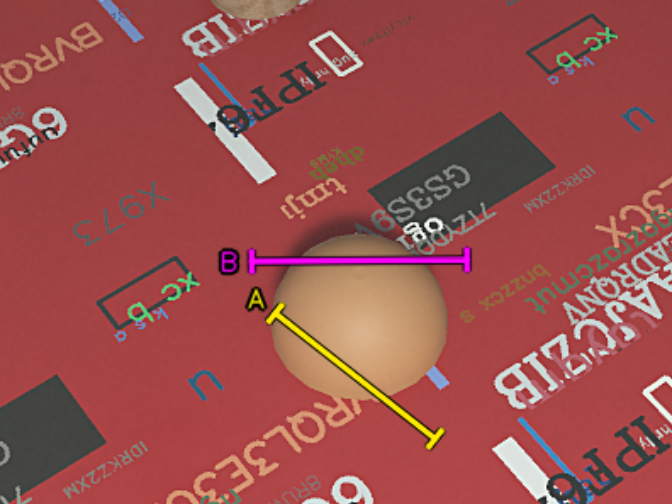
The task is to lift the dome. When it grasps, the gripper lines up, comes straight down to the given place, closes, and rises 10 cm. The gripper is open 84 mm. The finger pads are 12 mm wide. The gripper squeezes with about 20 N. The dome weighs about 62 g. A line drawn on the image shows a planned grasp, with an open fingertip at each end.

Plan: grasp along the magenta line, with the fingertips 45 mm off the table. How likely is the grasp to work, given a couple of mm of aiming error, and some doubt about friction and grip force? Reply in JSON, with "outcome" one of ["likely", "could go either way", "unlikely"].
{"outcome": "unlikely"}
